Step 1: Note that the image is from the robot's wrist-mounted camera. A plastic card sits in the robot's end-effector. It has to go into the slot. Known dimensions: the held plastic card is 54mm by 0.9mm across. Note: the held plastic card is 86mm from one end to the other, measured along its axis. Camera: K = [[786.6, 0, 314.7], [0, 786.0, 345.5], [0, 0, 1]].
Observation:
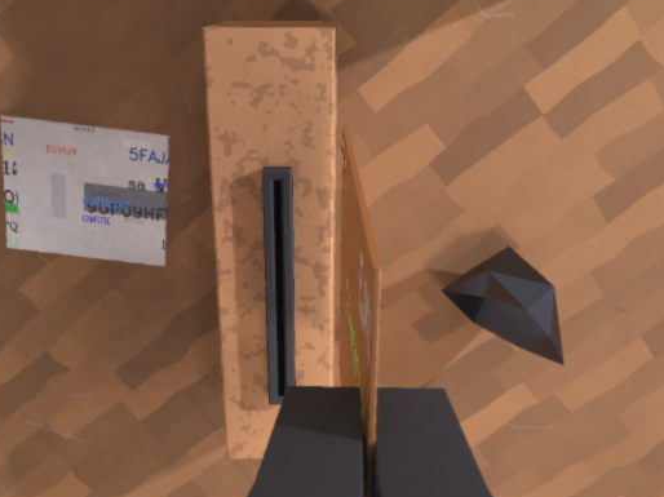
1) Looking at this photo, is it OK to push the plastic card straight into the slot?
Not yet. Swing the plastic card's tail end 3° to the left, pivoting on its leading end. Move the plastic card 13.0 mm to the left and 16.4 mm away from the viewer. Then slide it straight in.
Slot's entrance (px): [279, 295]
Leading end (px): [342, 251]
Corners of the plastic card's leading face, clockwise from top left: [342, 131], [346, 131], [343, 357], [339, 357]
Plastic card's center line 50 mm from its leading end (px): [354, 350]
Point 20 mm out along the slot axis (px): [271, 328]
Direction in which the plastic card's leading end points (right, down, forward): [-0.01, -0.43, 0.90]
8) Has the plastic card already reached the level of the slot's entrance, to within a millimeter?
No
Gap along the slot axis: 11.0 mm
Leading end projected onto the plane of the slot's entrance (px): [342, 237]
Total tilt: 3°
